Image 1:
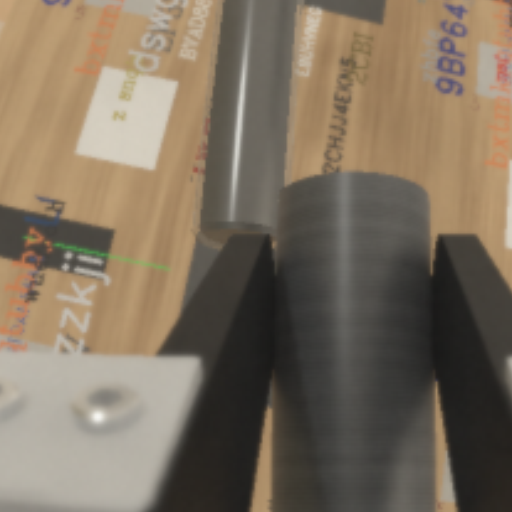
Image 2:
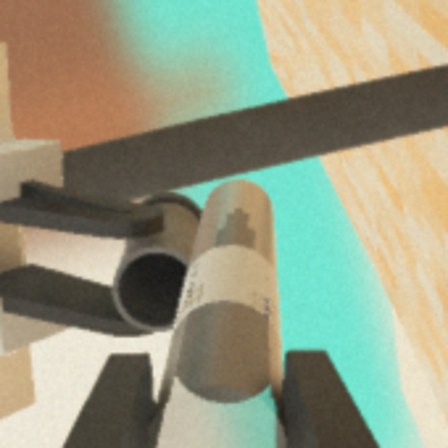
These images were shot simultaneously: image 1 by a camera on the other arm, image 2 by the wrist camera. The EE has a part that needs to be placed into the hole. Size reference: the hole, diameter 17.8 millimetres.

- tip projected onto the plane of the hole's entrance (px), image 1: [239, 245]
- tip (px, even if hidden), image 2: [238, 211]
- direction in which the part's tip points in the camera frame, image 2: [0.05, -0.40, 0.92]
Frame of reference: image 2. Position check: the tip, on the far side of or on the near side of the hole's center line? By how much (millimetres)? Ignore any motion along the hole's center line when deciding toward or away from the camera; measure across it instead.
19 mm to the near side
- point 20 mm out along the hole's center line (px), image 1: [353, 73]
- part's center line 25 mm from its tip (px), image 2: [235, 244]
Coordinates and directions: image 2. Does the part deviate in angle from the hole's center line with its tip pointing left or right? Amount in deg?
3° right
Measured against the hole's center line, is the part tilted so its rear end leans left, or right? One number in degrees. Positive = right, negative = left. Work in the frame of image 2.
-3
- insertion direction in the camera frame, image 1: [0.00, 0.94, -0.33]
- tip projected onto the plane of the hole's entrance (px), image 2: [238, 211]
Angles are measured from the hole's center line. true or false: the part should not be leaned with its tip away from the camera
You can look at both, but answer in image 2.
false
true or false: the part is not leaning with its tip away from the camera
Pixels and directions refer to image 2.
true
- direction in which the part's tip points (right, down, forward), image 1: [-0.03, 0.96, -0.28]
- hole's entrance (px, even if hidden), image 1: [353, 201]
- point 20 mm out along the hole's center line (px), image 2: [151, 320]
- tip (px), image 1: [239, 241]
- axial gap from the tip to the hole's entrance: 1 mm
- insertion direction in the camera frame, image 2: [0.00, -0.37, 0.93]
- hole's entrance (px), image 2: [156, 290]
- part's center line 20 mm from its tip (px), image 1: [248, 125]
